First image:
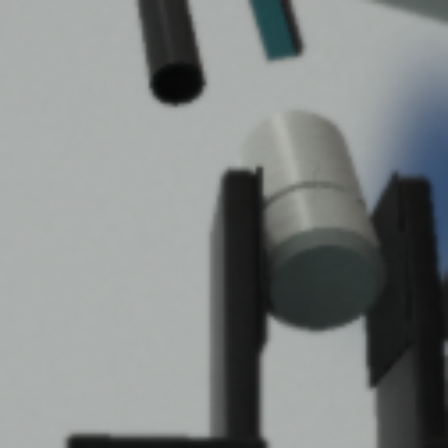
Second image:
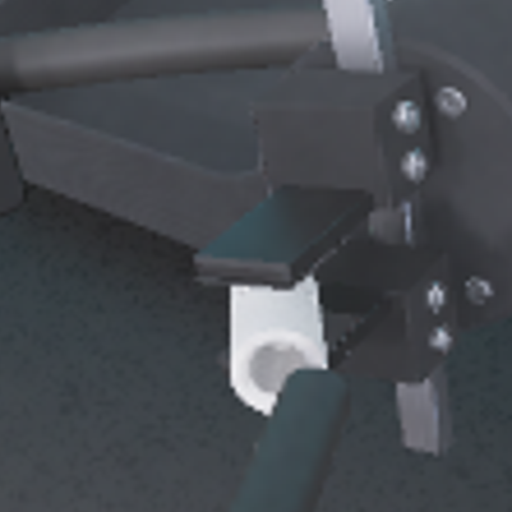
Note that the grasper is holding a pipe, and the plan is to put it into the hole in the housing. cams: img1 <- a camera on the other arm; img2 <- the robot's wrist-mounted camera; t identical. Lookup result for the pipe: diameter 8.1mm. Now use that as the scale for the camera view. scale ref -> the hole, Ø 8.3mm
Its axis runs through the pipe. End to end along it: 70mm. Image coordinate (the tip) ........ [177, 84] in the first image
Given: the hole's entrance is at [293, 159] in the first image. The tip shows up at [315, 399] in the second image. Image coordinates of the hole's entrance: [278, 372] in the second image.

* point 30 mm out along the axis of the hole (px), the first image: [267, 52]
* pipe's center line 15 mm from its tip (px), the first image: [166, 24]
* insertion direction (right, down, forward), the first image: [-0.03, 0.60, -0.80]
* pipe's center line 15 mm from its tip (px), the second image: [289, 464]
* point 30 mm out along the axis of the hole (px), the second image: [285, 498]
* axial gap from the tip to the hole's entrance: 3.00 cm
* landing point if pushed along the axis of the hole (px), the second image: [303, 283]
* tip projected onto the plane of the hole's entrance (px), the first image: [184, 196]
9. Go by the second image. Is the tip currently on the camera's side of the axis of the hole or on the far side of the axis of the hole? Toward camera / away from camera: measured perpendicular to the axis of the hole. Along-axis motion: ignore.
camera's side
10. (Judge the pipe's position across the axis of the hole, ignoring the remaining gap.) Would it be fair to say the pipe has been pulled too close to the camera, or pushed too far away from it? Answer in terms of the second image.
pulled
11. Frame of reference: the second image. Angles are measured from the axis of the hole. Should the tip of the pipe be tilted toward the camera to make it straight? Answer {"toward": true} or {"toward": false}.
{"toward": true}
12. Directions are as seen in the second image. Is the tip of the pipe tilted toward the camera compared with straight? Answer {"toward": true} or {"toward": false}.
{"toward": false}
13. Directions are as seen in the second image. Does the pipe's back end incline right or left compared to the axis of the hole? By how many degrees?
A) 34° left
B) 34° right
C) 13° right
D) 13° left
D
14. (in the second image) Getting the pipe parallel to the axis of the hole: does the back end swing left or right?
right
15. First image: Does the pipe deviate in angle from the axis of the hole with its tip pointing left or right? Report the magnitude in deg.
3° right
